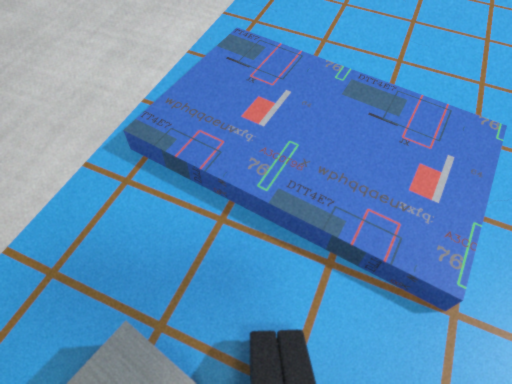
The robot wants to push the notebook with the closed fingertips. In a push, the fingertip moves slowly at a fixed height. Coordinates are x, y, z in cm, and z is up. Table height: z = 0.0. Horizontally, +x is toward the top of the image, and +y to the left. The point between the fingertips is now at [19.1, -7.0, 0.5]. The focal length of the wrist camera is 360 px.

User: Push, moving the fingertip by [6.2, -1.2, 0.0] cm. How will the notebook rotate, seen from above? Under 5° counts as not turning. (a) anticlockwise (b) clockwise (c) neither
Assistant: c
